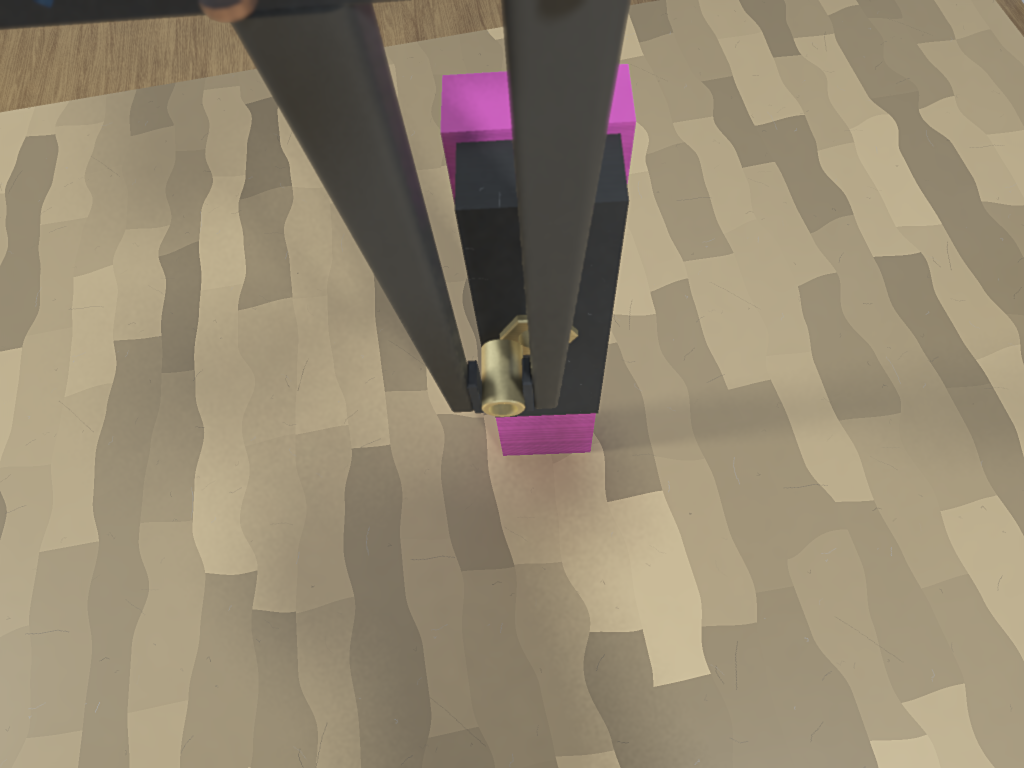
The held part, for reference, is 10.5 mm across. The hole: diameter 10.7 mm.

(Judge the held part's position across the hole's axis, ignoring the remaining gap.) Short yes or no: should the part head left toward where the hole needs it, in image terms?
No
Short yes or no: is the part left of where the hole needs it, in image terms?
Yes
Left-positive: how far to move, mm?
-9 mm
